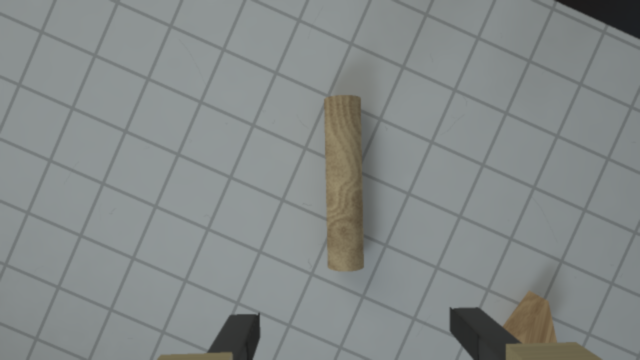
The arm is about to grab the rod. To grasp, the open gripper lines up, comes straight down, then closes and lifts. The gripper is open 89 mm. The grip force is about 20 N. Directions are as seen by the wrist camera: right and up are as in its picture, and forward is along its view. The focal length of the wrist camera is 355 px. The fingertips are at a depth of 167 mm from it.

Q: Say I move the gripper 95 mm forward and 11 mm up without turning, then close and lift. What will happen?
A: It's held firmly, and lifts cleanly.
